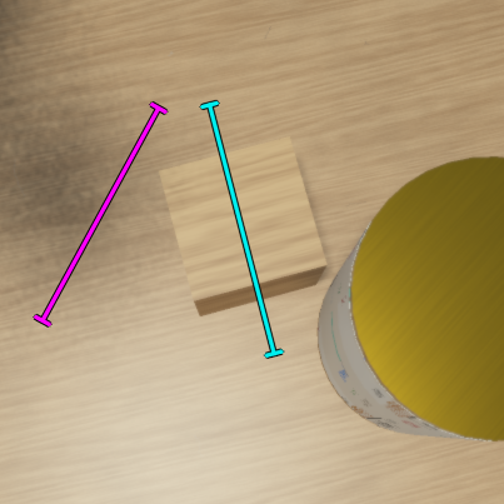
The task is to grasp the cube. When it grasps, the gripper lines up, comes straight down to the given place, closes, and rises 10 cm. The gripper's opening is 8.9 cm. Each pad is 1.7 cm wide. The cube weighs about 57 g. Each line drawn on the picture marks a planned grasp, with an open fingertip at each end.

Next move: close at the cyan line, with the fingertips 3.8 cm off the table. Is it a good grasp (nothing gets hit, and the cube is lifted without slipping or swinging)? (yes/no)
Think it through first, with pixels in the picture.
Open fingertips: (209, 104) and (274, 353)
Way in: clear.
The fingers overlap it by 0.8 cm from their tips.
Width at the pads: 4.5 cm
Once gripped, the pads press on it head-on.
Weight: about 57 g
Center of mass: (242, 231), 0.1 cm horizontally from the middle of where it's gripped
The pads can hold that.
Answer: yes
